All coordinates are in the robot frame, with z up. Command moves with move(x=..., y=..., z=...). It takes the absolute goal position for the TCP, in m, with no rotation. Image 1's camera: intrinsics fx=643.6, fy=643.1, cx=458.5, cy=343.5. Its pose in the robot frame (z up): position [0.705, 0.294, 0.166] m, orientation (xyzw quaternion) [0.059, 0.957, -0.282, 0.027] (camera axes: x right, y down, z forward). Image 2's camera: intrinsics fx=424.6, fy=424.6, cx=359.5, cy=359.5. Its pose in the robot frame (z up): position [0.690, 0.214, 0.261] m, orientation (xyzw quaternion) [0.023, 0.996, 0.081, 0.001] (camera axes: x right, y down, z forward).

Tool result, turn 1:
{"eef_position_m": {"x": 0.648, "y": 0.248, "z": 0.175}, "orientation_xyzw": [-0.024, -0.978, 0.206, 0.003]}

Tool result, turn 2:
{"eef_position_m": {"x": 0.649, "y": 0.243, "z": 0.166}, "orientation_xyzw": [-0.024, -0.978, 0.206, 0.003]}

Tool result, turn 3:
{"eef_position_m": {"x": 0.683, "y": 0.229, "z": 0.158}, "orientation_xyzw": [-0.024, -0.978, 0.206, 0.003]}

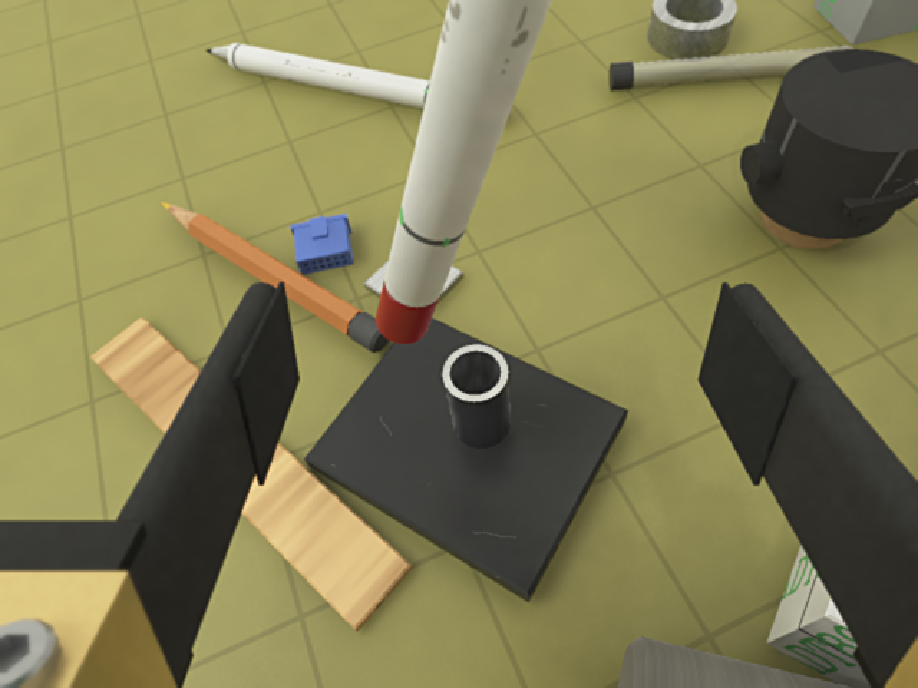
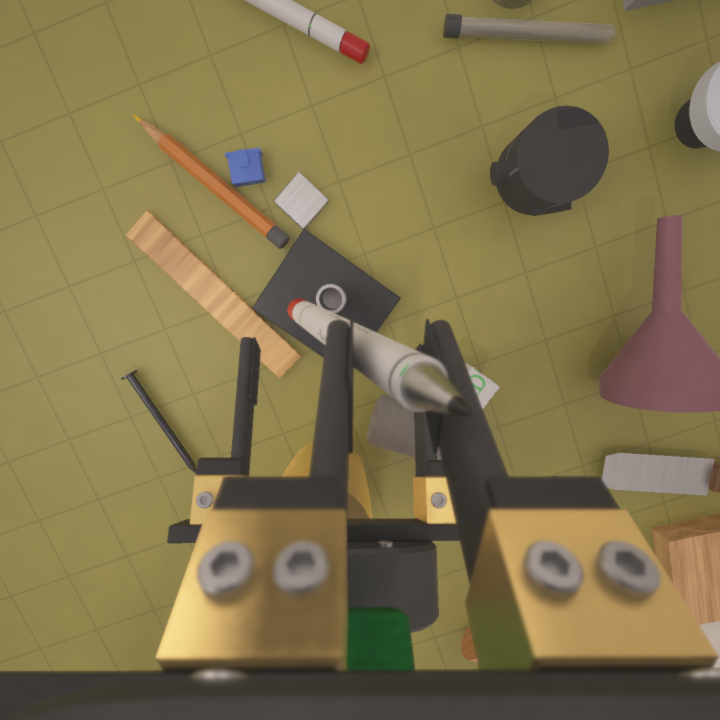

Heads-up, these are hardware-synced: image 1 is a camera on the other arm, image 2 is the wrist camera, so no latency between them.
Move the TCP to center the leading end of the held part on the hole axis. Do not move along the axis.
move(x=0.670, y=0.225, z=0.158)
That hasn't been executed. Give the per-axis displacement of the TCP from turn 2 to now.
{"x": 0.034, "y": -0.014, "z": -0.008}
